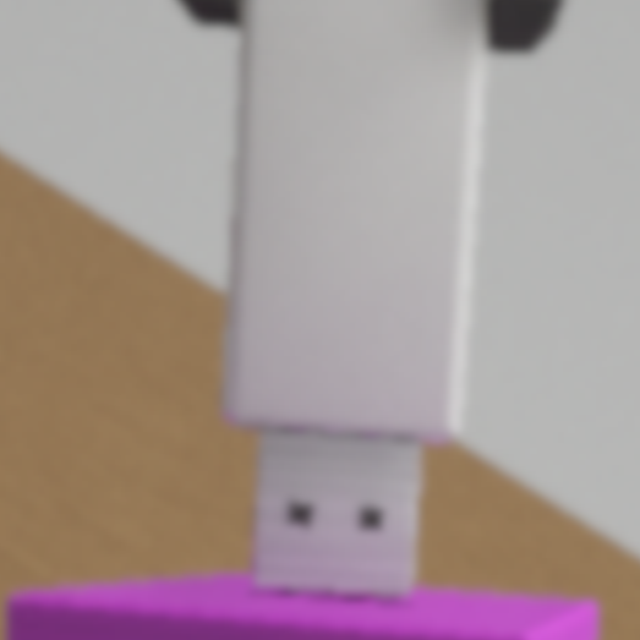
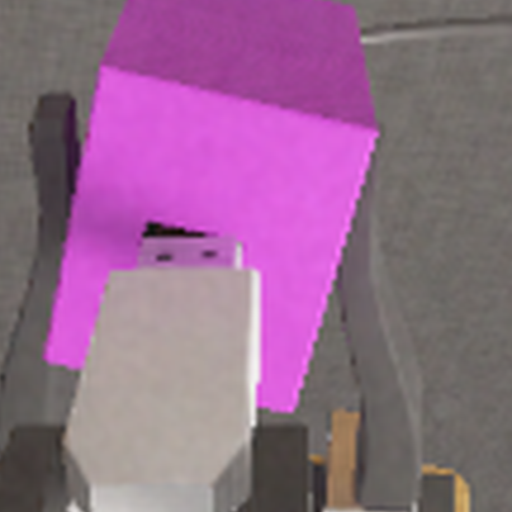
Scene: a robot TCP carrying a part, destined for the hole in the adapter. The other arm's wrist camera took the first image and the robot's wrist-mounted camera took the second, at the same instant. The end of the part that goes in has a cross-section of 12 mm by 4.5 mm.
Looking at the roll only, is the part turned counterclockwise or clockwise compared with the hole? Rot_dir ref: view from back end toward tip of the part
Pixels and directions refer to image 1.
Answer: Counterclockwise
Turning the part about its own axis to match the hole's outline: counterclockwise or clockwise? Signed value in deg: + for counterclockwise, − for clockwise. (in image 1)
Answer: -15.3
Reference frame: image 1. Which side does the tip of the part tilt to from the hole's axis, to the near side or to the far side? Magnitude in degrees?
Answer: 0.0 deg
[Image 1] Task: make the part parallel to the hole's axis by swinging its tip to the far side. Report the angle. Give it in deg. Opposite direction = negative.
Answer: 0.0
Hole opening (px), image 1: [331, 597]
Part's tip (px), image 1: [331, 590]
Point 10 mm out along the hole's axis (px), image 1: [338, 466]
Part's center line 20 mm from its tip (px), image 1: [347, 325]
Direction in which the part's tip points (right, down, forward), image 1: [-0.07, 0.99, 0.12]
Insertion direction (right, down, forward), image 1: [-0.07, 0.99, 0.12]
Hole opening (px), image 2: [191, 249]
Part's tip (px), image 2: [191, 251]
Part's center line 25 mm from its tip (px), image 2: [175, 353]
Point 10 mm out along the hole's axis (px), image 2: [185, 286]
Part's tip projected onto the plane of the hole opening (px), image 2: [191, 250]
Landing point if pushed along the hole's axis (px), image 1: [331, 597]
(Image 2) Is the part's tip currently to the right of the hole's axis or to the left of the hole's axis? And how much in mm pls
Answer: 0.0 mm
